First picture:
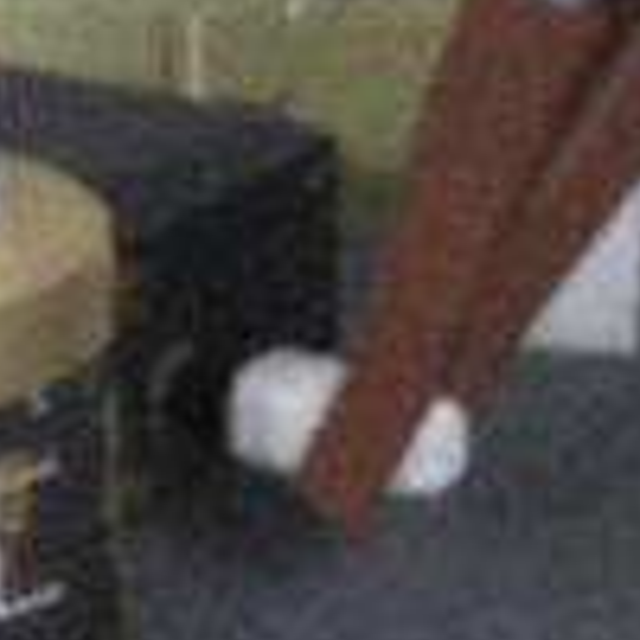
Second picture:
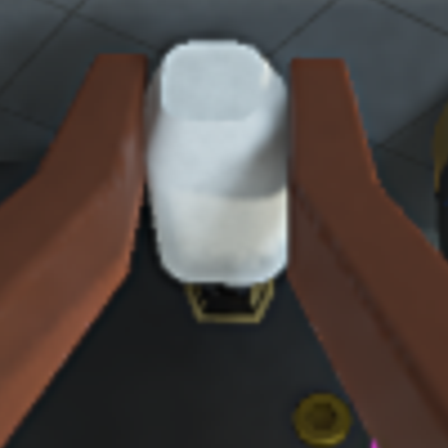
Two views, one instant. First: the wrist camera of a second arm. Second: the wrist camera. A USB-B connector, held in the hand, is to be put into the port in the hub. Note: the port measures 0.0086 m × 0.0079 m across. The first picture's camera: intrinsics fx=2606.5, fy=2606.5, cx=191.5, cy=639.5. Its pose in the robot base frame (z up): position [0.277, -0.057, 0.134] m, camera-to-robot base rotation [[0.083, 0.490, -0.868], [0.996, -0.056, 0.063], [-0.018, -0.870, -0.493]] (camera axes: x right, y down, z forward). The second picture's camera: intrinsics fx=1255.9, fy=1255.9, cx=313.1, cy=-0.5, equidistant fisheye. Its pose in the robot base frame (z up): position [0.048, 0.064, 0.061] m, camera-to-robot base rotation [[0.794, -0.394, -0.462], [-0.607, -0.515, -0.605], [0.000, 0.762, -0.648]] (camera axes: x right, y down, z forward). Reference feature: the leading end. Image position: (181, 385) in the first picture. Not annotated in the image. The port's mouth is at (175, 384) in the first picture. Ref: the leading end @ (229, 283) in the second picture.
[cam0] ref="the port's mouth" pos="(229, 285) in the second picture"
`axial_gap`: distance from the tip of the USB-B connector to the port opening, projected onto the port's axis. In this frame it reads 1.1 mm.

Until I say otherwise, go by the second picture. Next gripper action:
It's lined up and straight, so guide it straight in.
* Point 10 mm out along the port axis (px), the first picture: (238, 401)
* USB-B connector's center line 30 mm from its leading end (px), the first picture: (378, 435)
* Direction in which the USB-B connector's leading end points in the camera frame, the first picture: [-0.83, -0.26, 0.49]
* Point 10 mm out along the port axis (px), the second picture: (226, 244)
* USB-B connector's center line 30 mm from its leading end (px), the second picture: (217, 141)
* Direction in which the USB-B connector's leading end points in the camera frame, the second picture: [-0.02, 0.65, 0.76]
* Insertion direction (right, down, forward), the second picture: [-0.02, 0.65, 0.76]
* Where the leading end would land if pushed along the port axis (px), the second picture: (229, 287)
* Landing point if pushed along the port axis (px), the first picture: (175, 383)
